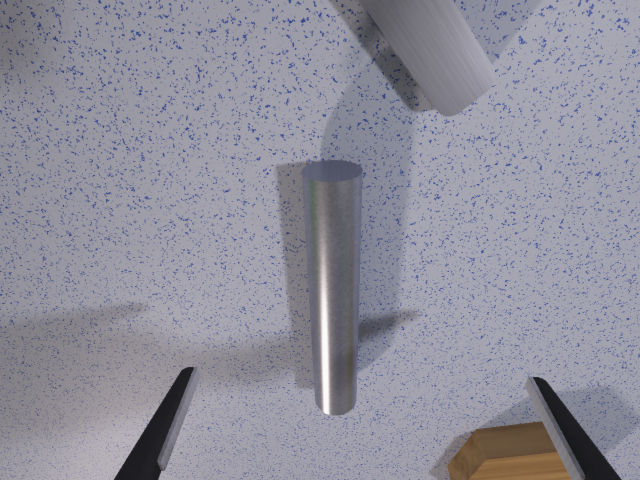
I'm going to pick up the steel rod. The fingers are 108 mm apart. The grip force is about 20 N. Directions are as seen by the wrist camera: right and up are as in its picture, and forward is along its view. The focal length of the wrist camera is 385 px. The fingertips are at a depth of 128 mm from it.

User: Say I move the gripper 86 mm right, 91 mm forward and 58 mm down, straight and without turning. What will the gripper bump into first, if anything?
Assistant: The steel rod

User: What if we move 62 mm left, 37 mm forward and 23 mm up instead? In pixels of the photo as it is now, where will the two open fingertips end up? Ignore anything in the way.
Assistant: (83, 289) and (332, 295)

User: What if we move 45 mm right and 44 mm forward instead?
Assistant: (330, 337) and (575, 344)
